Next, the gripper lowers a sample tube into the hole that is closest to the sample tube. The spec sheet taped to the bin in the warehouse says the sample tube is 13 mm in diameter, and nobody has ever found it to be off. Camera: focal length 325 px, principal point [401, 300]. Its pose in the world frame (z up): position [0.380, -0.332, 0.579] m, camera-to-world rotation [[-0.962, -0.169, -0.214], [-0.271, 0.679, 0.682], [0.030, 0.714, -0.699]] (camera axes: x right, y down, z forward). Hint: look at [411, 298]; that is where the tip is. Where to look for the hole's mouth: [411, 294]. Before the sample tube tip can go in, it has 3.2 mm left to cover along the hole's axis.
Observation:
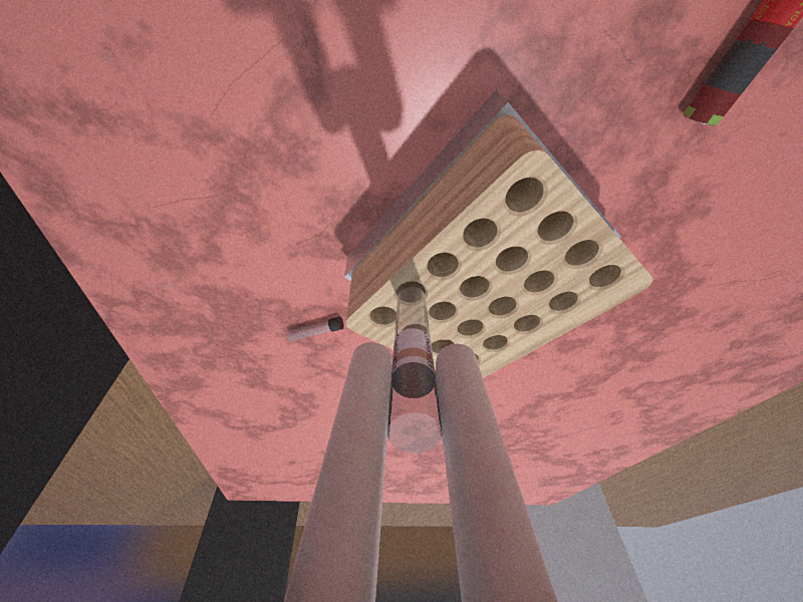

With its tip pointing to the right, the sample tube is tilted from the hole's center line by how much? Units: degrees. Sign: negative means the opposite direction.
1

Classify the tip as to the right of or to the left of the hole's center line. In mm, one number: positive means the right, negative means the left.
0.0

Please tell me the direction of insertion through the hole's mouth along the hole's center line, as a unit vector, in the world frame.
[0.00, 0.00, -1.00]

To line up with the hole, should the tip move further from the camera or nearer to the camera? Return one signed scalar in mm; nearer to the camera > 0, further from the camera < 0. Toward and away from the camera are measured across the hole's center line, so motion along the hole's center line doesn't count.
-0.1

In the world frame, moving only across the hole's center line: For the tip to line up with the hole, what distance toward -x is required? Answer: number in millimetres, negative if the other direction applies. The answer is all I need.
0.0

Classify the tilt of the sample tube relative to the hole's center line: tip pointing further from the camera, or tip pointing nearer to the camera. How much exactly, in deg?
22° further

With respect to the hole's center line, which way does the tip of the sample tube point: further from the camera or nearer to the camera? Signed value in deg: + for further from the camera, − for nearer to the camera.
22
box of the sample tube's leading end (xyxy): [398, 287, 424, 310]
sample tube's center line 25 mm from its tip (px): [412, 324]
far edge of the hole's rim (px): [411, 304]
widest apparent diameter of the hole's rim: 29 px
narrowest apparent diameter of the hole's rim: 21 px
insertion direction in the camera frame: [-0.03, -0.71, 0.70]
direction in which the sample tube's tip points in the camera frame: [0.02, -0.41, 0.91]
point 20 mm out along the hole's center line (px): [413, 327]
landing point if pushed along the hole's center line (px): [411, 293]
